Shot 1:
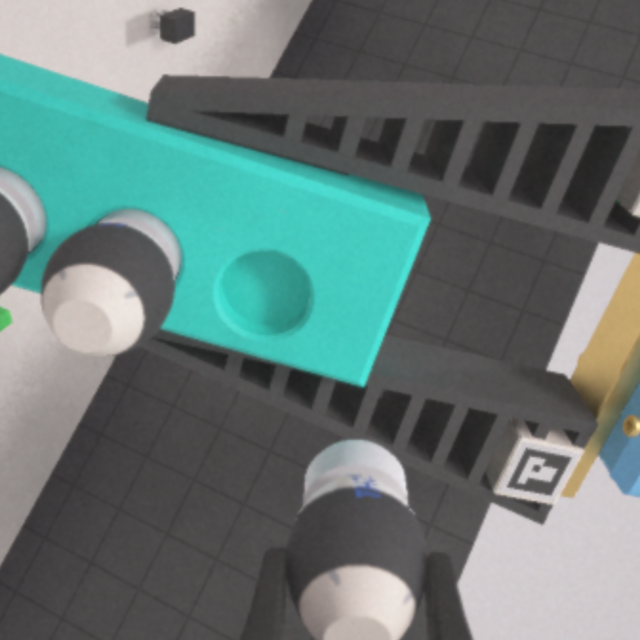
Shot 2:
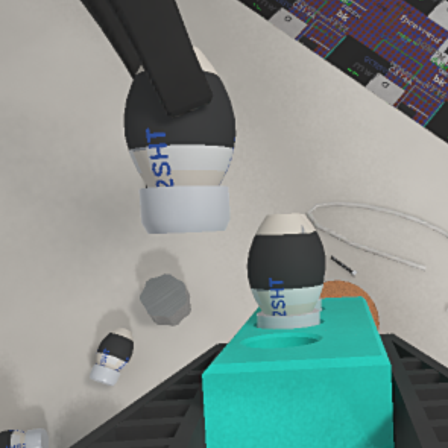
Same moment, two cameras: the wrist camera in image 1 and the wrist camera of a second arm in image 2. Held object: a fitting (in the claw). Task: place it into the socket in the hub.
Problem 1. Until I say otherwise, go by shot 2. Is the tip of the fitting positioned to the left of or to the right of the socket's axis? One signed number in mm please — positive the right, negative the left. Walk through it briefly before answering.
Tip at [187, 232], socket at [281, 339]
Gap along the axis ≈ 27.0 mm
Pushed straight in, it lands at [195, 365]
Its miss has a component of 87.3 px to the left
Scale that way ≈ 4.62 px/mm
Offset = 87.3 / 4.62 = 18.9 mm
So: -18.9
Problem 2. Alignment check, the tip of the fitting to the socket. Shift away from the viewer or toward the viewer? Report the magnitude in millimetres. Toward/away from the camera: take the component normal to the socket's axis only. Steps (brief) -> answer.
Shot 2: tip at [187, 232], socket at [281, 339]
Shot 1: tip at [354, 475], socket at [264, 296]
Let g be the gap along the axis, d the offset away from shot 2's camera, and s the offset to the right in shot 2
s ≈ -18.9 mm
In shot 2 it looks 22.6 mm out along the axis: 0.98 g + 0.18 d + 0.01 s = 22.6
In shot 1 it looks 22.7 mm across the axis (right is positive): -1.0 d - 0.1 s = 22.7
Solving: g = 27.1 mm, d = -20.8 mm
So: Away, 20.8 mm
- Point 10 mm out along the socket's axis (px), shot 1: [258, 318]
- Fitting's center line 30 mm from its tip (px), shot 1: [357, 606]
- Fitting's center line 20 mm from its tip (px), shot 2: [181, 130]
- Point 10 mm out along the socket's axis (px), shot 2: [279, 298]
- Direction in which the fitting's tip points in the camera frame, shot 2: [0.04, 1.00, 0.07]
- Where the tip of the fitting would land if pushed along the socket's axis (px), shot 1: [353, 395]
